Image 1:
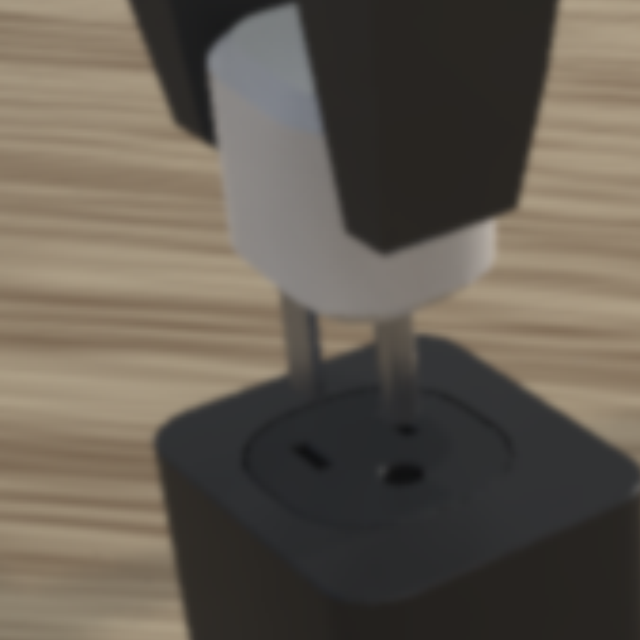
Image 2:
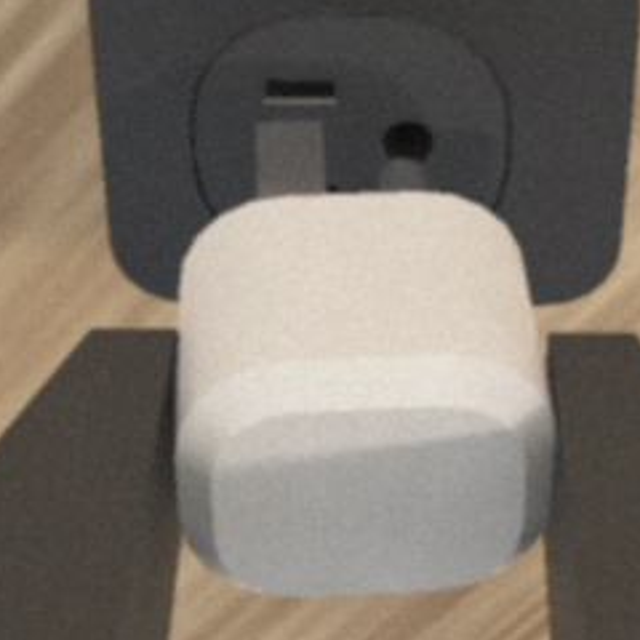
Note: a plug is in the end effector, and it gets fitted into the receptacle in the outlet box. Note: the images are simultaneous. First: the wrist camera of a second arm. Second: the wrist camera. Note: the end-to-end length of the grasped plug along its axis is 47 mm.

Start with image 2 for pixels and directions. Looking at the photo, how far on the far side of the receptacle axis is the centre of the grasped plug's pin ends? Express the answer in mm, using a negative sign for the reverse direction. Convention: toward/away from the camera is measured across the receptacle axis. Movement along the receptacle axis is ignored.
-1
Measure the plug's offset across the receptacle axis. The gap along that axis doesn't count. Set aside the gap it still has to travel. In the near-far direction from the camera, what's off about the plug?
It's too near the camera.
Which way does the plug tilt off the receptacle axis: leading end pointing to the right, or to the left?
left
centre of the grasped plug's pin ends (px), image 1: [374, 396]
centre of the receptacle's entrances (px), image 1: [377, 453]
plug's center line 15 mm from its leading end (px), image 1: [365, 292]
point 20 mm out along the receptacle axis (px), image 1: [360, 311]
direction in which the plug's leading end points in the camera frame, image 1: [-0.03, 0.79, 0.61]
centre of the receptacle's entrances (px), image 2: [351, 145]
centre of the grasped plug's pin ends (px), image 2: [341, 178]
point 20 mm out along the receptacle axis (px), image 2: [345, 258]
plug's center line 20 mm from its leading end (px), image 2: [352, 300]
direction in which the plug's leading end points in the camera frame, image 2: [-0.08, -0.57, 0.82]
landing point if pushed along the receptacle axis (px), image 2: [343, 137]
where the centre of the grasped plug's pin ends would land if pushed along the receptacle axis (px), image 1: [380, 449]
